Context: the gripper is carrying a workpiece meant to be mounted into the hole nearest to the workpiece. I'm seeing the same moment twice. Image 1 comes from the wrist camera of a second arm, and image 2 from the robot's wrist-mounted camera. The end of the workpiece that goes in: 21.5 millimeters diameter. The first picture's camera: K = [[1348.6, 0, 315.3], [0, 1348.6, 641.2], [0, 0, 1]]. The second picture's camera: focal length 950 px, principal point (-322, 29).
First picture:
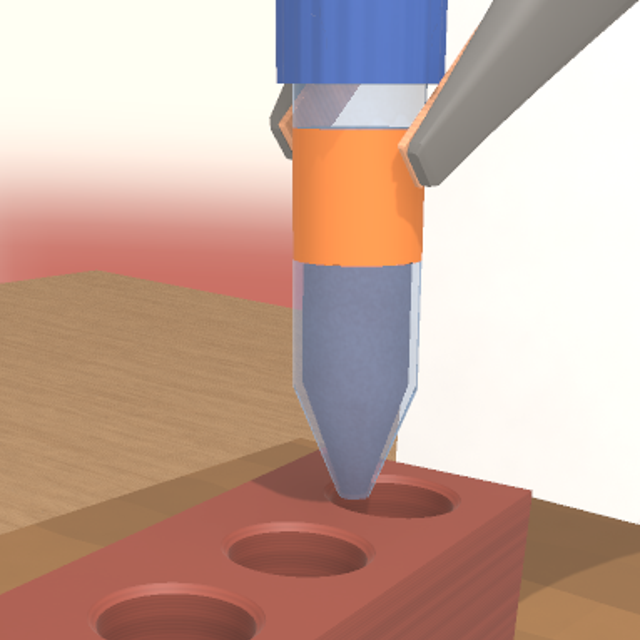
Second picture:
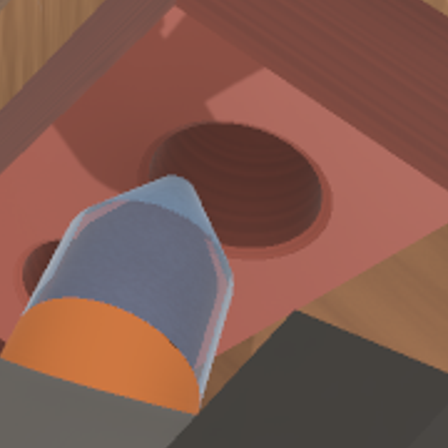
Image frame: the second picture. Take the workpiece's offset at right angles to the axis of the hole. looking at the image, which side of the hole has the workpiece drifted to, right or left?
left

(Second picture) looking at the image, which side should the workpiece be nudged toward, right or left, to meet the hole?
right

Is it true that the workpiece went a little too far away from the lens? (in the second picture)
Yes

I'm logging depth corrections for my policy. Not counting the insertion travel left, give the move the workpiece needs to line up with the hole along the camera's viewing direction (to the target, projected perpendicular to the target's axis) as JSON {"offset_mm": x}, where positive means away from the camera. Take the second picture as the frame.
{"offset_mm": -2.3}

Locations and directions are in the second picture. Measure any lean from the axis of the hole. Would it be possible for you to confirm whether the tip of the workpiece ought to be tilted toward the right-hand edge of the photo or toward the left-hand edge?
It ought to be tilted toward the left-hand edge.

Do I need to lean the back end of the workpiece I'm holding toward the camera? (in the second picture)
No.
